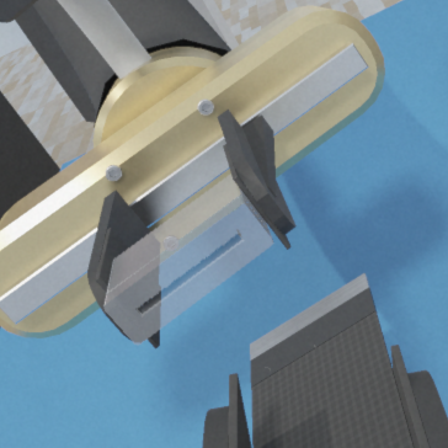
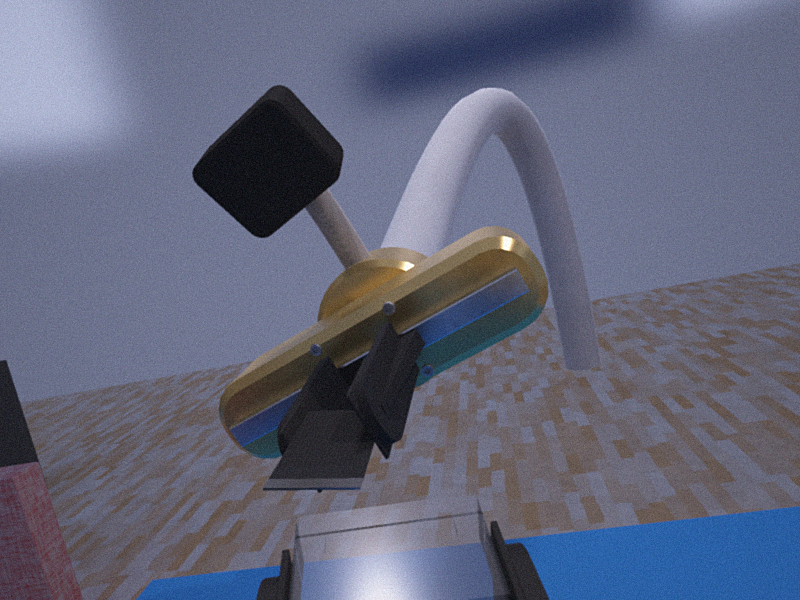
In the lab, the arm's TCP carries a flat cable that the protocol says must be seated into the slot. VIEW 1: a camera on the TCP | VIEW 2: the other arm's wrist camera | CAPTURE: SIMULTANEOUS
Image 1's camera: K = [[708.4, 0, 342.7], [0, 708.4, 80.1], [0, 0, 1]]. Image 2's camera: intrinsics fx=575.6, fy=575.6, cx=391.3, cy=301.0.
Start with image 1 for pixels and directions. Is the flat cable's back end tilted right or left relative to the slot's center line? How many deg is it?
Left, 8 degrees

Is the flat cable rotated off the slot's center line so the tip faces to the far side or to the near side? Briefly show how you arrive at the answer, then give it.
Tip at (307, 310)
20 mm back along its center line: (320, 398)
If it were straight, that would be at (333, 372)
The difference has a component of 22.6 px to the far side
At about 6.18 px/mm, that's 22.6 / 6.18 = 3.7 mm
Its back end leans asin(3.7 / 20) = 11° that way, so its tip points to the near side
Answer: Near side

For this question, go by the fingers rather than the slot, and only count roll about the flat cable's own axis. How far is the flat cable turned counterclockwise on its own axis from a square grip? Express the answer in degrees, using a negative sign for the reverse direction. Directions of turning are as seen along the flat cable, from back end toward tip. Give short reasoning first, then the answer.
Across its tip, its midline runs from (252, 344) to (363, 275)
Square in the fingers, that would run from (241, 321) to (373, 298)
So it's rolled about 27° counterclockwise
Answer: 27
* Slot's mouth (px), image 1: (190, 274)
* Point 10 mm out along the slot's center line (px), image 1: (191, 295)
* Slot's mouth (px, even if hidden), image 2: (389, 528)
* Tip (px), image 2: (311, 488)
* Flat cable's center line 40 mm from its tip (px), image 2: (344, 415)
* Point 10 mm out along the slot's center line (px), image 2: (385, 494)
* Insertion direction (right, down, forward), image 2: [0.09, 0.34, -0.94]
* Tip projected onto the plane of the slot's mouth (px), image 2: (304, 575)
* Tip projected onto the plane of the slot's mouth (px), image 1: (284, 252)

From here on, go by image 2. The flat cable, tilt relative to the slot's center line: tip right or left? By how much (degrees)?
Left, 12 degrees

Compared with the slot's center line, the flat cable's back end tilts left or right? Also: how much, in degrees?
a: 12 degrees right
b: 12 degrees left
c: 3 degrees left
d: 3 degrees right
a

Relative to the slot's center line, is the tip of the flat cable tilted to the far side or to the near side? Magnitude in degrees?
Near side, 6 degrees
